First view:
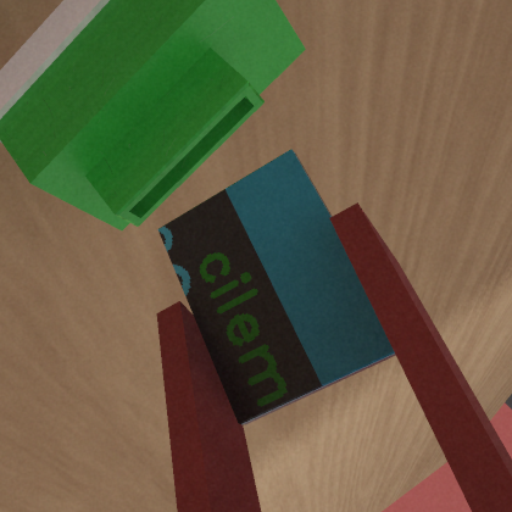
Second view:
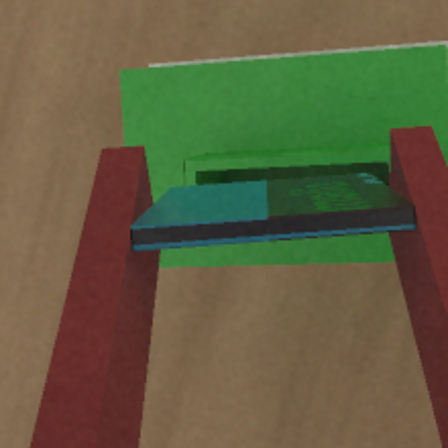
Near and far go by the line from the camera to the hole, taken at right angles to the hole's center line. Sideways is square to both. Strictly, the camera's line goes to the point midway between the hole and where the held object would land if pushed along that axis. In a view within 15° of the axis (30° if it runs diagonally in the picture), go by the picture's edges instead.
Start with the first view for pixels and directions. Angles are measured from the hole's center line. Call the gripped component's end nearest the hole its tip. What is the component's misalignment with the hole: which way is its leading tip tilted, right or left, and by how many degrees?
Right, 15 degrees

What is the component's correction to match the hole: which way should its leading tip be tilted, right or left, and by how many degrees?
Left, 15 degrees

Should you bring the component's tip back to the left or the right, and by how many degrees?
The left, 15°
